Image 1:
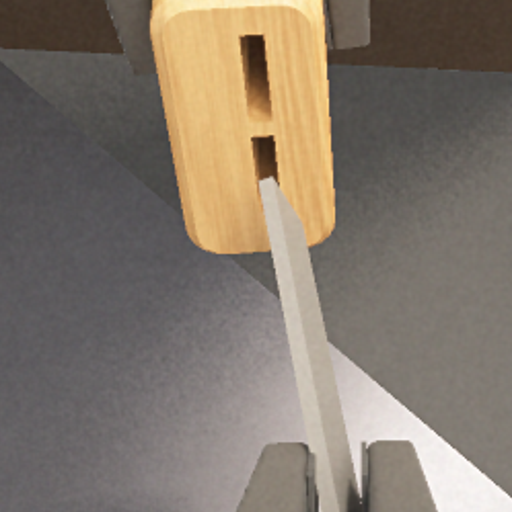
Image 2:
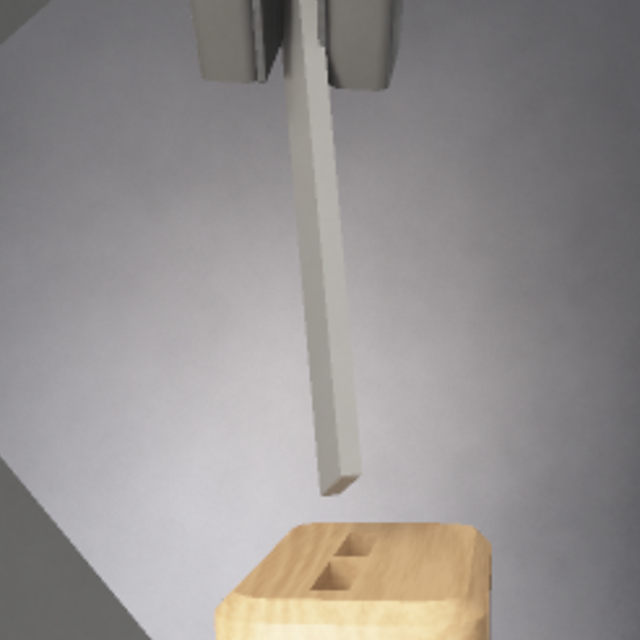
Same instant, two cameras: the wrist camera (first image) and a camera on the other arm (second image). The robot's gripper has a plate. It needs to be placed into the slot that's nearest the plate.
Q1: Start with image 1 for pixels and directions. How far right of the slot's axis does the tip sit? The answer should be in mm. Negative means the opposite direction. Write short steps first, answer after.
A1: Tip at (281, 202), slot at (266, 174)
Gap along the axis ≈ 7.6 mm
Pushed straight in, it lands at (279, 177)
Its miss has a component of 12.8 px right
Scale that way ≈ 5.13 px/mm
Offset = 12.8 / 5.13 = 2.5 mm
Answer: +2.5
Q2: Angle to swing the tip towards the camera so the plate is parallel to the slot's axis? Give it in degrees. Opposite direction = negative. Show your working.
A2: If it were straight, the plate would be seen about 39° from end-on
It's seen about 54° from end-on
Its back end leans 54 - 39 = 15° farther from the camera, so its tip points closer to the camera
Answer: -15
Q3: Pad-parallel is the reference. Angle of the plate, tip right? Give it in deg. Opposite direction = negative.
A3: -10
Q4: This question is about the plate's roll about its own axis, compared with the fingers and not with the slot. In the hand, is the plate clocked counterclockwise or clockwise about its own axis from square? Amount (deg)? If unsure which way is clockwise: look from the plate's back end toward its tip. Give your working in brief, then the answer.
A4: Across its tip, its midline runs from (274, 204) to (287, 199)
Square in the fingers, that would run from (273, 203) to (288, 201)
So it's rolled about 16° counterclockwise
Answer: counterclockwise, 16°
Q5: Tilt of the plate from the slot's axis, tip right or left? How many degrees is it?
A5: left, 7°
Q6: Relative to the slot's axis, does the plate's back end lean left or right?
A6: right
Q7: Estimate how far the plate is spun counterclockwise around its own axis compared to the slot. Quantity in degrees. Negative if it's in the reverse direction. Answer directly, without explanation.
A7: +17
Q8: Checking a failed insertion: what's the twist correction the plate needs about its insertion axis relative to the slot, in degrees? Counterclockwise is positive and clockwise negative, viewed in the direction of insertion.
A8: -17°
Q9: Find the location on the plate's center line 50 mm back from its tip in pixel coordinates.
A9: (328, 436)
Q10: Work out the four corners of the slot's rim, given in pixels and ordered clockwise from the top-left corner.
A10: (250, 136), (274, 135), (281, 210), (259, 212)
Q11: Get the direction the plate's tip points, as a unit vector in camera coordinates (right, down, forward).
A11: [-0.21, -0.84, 0.49]
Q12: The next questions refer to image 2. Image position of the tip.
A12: (340, 486)
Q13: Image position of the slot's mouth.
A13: (358, 544)
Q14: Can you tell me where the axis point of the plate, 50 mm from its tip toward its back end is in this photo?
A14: (308, 117)
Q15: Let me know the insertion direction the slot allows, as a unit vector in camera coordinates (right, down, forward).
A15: [0.00, 0.98, 0.21]
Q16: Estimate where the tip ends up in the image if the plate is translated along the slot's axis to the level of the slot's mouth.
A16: (340, 542)
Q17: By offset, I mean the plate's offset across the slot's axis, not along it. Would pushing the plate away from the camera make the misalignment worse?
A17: Yes
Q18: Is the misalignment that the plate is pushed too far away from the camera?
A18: Yes
